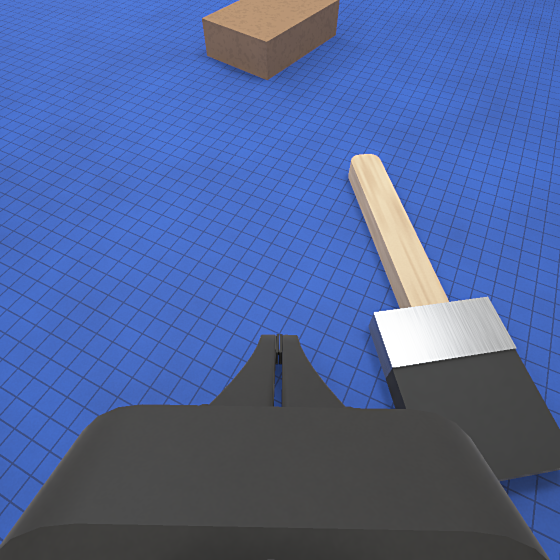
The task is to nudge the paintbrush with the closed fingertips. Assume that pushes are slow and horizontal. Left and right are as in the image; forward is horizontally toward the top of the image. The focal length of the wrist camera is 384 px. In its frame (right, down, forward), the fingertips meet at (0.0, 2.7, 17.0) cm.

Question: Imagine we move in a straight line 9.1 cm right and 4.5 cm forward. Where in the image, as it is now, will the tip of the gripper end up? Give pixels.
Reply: (457, 260)

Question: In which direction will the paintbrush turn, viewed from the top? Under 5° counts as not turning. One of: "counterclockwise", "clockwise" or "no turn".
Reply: clockwise
